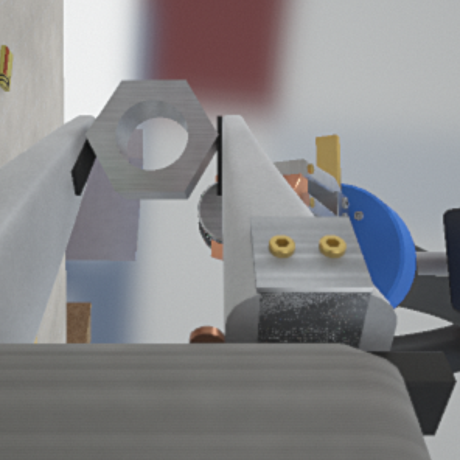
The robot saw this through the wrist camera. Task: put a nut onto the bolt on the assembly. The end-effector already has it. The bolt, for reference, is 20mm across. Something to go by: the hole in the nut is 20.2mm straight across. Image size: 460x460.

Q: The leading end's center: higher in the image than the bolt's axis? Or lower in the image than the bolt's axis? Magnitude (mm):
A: 18.7 mm higher

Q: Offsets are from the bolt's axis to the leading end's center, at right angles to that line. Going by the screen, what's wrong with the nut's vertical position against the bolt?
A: It's high
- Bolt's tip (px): [229, 209]
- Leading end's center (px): [159, 148]
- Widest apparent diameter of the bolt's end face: 59 px
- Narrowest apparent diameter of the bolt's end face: 58 px
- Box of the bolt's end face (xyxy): [200, 180, 258, 239]
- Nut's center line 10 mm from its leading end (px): [155, 140]

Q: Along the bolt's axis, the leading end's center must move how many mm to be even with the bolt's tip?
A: Unclear from nearly end-on: about 0 to 9 mm. A side view would settle it.
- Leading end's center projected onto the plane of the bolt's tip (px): [160, 150]
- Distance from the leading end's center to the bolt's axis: 28.7 mm
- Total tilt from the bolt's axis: 0 degrees
